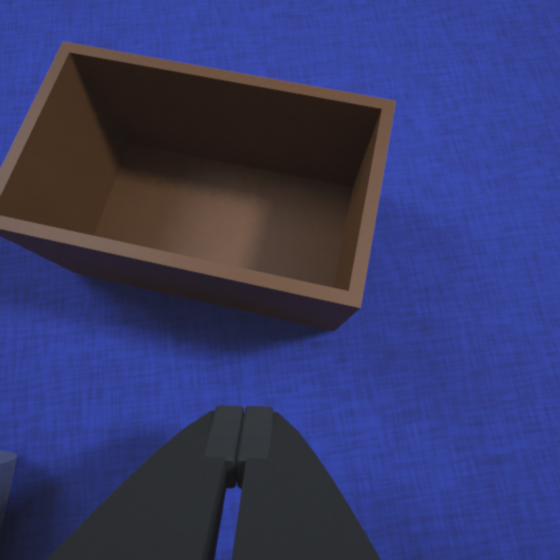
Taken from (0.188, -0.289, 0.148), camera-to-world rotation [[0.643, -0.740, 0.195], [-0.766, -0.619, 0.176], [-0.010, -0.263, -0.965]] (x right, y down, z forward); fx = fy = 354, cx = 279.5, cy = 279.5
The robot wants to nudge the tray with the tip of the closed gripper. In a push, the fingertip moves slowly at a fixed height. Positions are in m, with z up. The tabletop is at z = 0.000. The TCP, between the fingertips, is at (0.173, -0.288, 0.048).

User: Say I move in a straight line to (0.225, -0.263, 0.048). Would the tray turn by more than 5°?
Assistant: Yes.

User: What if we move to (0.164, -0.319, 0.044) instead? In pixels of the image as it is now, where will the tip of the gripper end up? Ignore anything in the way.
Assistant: (312, 527)

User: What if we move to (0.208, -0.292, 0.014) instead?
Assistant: (323, 338)

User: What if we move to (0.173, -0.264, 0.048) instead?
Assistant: (181, 359)

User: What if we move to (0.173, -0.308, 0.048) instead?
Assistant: (303, 472)
